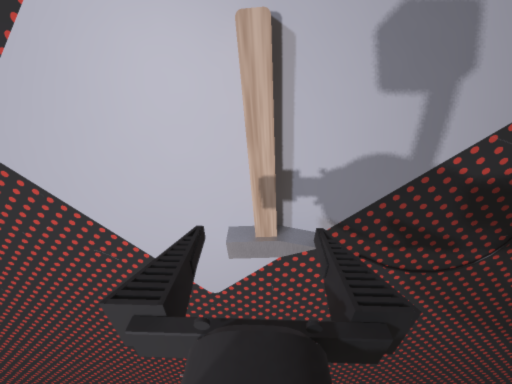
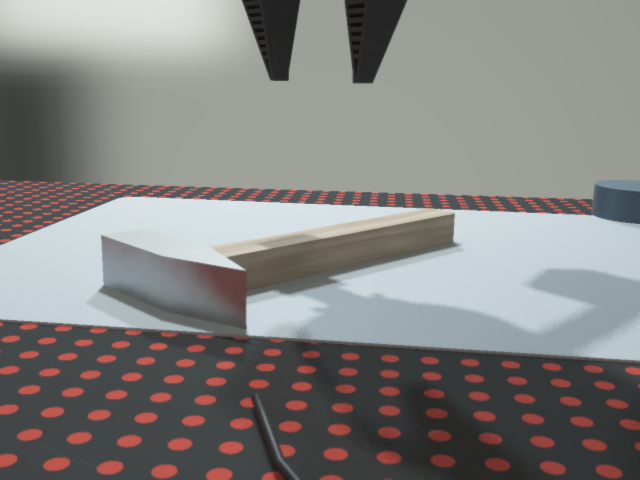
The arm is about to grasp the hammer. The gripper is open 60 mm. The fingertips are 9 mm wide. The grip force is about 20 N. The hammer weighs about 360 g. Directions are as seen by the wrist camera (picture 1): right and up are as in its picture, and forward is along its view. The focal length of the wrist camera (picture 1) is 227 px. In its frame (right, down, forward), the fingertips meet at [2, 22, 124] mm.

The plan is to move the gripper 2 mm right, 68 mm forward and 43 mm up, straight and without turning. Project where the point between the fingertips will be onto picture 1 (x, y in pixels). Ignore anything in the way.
[260, 167]

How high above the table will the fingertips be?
13 mm

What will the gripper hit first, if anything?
Nothing
